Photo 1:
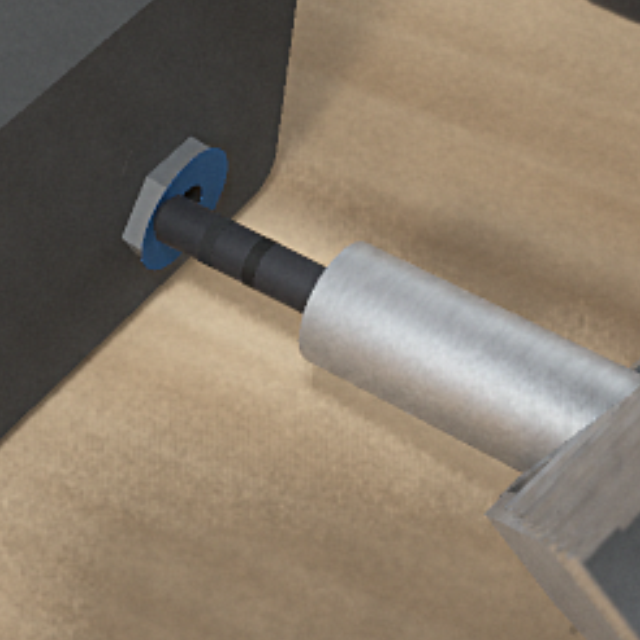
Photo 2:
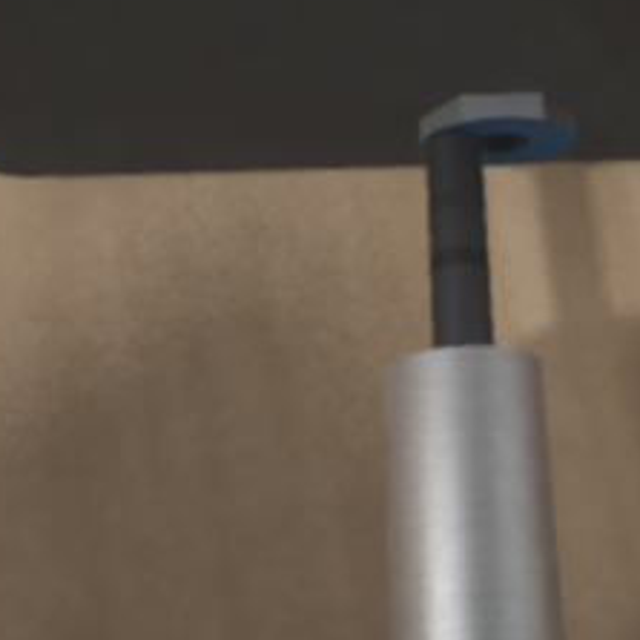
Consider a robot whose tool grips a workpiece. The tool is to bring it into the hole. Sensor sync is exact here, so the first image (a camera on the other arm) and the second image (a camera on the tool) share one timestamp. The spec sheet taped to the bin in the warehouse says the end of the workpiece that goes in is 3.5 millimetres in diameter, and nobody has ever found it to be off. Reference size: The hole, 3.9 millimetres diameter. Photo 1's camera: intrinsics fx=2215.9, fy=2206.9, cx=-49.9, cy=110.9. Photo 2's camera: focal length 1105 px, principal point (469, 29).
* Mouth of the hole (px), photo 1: (184, 209)
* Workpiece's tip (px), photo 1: (164, 214)
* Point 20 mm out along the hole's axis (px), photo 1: (428, 357)
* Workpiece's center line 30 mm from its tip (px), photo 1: (557, 412)
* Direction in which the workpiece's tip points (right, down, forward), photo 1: [-0.75, -0.38, 0.55]
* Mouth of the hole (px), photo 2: (498, 142)
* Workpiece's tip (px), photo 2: (453, 137)
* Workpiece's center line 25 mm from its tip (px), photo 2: (474, 589)
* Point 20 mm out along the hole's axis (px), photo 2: (516, 481)
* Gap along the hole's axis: 0.3 mm
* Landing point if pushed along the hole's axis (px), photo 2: (453, 133)
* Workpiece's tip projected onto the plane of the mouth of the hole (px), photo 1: (160, 212)
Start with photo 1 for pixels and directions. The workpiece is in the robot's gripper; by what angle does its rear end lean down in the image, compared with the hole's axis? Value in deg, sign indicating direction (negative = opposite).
-4.5
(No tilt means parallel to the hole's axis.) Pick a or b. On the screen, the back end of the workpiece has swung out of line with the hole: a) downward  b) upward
b
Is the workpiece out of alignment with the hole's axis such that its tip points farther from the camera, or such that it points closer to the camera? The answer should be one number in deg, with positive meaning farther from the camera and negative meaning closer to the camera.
5.4
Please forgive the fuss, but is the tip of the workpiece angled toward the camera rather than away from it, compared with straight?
No
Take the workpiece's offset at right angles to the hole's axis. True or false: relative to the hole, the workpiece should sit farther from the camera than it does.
True
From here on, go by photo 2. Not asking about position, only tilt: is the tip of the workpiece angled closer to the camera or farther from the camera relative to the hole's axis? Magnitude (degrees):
Farther, 6.9°
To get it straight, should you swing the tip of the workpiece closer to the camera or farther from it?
closer
